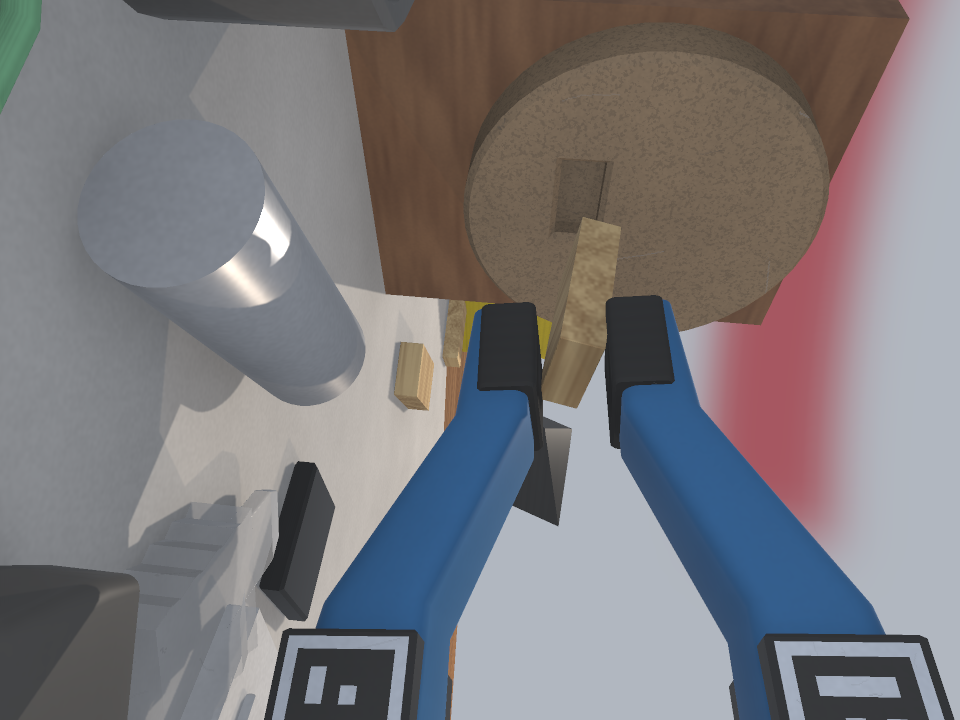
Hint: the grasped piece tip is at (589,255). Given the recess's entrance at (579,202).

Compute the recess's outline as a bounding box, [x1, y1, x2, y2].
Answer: [554, 163, 607, 238]
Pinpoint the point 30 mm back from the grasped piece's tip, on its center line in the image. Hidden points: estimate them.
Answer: (570,368)
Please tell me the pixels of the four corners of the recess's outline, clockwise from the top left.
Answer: (561,163), (607,166), (594,238), (554,235)
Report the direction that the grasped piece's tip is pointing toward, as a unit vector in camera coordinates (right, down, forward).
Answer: [0.21, -0.75, 0.62]
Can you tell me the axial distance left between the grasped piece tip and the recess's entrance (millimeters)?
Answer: 16.5 mm
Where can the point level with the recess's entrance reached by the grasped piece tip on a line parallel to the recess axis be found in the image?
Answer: (590,202)
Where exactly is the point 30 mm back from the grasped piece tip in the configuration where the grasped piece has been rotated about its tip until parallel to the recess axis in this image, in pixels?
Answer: (587,372)
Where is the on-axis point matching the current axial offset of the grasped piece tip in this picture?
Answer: (577,254)
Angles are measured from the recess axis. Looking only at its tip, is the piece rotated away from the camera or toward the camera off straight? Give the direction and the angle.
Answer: Away from the camera, 1.6°
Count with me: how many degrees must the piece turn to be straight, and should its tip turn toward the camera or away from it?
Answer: 1.6 degrees, toward the camera.
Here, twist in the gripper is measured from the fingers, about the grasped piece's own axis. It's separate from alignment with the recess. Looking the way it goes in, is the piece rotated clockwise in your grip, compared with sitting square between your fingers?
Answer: Yes
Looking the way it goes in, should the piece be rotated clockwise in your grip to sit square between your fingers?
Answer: No
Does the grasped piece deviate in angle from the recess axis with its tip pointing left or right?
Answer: Right
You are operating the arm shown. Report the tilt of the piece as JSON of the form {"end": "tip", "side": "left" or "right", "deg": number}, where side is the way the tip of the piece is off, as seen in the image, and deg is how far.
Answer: {"end": "tip", "side": "right", "deg": 5.6}
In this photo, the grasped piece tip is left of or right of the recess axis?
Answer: Right
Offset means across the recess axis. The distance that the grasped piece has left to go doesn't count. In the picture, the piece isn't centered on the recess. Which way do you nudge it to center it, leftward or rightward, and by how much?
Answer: Leftward, 2.4 mm
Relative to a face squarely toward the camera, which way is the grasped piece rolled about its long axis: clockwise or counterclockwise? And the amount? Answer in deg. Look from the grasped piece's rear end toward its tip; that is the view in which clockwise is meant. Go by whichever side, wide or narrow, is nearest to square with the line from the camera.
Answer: Clockwise, 8.6 degrees
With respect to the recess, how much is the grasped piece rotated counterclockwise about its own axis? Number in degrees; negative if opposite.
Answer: -8.6
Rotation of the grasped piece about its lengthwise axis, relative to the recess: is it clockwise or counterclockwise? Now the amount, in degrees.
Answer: Clockwise, 8.6 degrees
